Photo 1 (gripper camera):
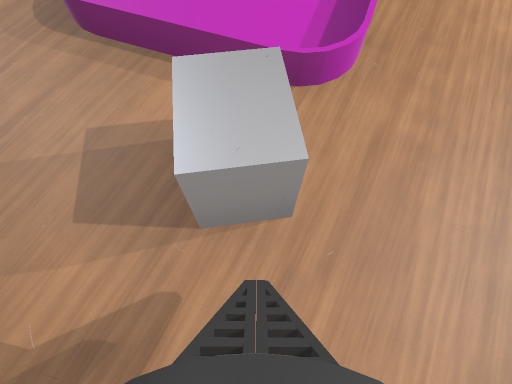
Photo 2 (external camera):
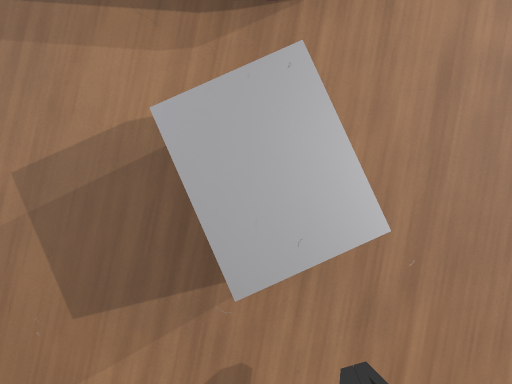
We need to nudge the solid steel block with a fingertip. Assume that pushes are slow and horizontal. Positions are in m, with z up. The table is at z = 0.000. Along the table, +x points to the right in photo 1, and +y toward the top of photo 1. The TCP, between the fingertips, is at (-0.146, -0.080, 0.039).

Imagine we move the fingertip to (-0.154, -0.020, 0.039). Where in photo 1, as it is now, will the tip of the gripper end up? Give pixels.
(239, 160)

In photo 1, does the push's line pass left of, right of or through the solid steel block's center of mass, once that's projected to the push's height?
Through it

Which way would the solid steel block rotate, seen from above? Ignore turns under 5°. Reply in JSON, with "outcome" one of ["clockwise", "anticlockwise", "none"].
{"outcome": "none"}
